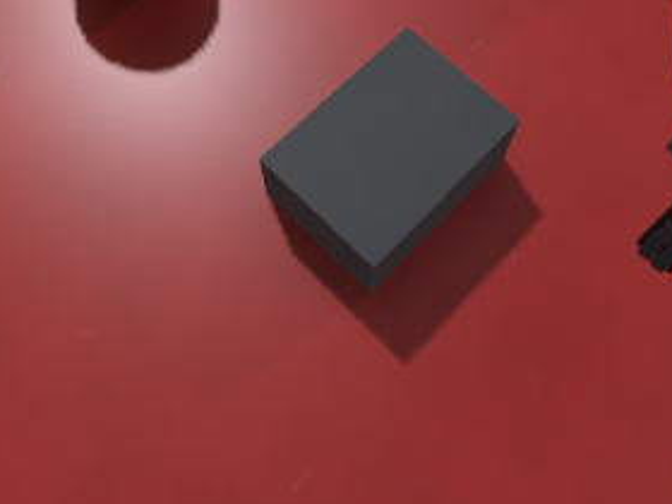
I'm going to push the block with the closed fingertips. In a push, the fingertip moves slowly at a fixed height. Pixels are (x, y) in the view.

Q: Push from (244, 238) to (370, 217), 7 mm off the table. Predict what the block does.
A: It slides, and turns counterclockwise by about 15° (seen from above).
